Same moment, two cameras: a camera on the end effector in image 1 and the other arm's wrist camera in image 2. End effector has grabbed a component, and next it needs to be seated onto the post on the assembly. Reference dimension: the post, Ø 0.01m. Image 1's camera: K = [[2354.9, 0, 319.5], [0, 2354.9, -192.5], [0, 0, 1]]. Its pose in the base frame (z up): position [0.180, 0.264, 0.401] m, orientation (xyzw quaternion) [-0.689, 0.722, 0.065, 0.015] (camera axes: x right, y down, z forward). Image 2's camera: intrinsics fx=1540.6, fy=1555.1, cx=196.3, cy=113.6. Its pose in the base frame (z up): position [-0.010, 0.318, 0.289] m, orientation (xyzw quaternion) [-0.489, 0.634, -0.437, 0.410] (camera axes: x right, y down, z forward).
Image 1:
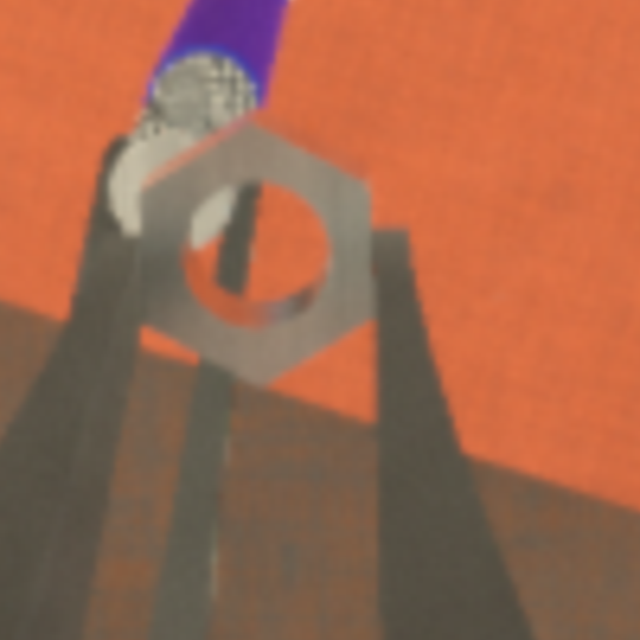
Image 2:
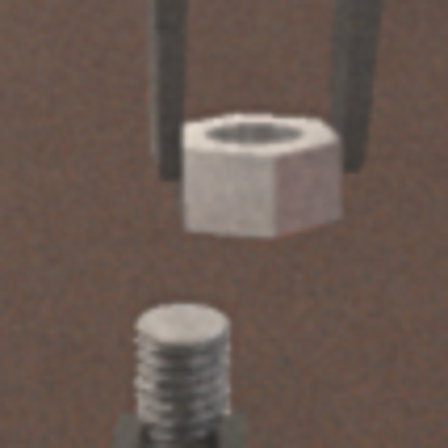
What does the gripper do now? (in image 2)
Swing the component's tail end 3° closer to the camera, pivoting on its leading end. Move the component 7.4 mm left and 0.9 mm closer to the camera. Then push it straight on.

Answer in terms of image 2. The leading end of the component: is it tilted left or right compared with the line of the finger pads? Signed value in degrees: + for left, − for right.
0
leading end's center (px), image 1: (261, 231)
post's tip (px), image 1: (171, 193)
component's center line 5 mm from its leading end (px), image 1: (258, 245)
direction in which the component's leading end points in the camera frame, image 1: [0.02, -0.01, 1.00]
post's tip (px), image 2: (182, 321)
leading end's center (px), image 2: (254, 214)
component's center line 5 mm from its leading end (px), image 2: (254, 167)
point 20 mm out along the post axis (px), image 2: (182, 136)
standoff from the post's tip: 11.4 mm
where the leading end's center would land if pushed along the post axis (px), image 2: (253, 317)
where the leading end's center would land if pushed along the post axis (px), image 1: (268, 196)

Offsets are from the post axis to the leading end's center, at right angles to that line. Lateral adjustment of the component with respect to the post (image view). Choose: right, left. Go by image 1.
Left
